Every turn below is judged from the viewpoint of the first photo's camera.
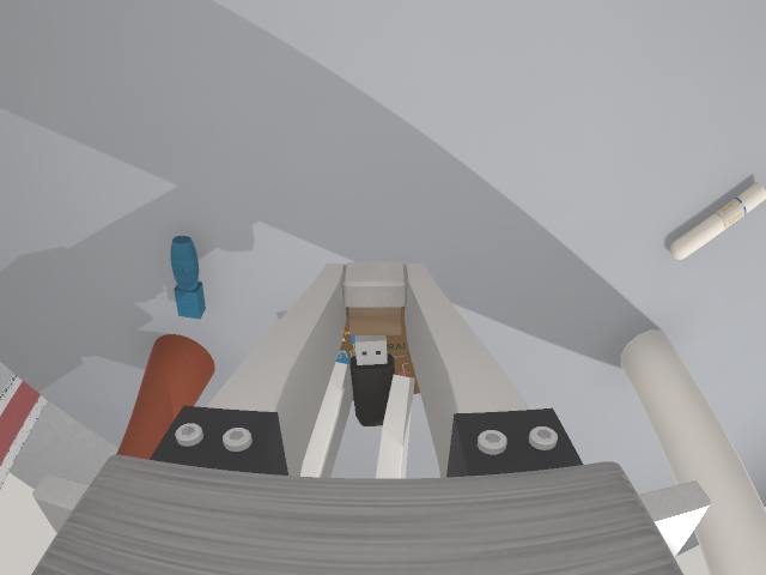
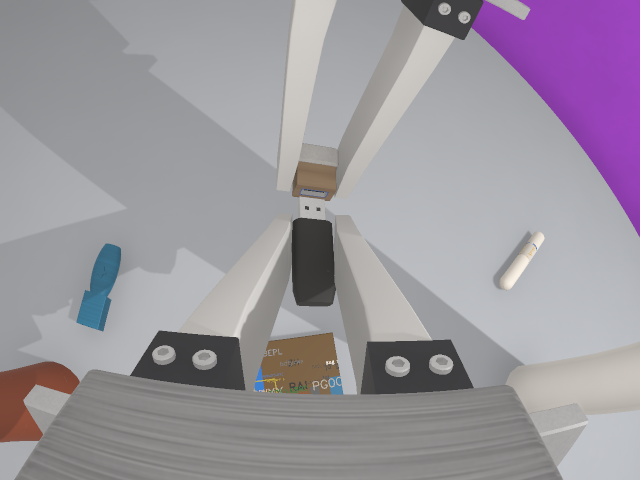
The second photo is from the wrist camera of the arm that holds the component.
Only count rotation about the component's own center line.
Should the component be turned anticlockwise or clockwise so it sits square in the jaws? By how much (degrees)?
clockwise, 17.9 degrees
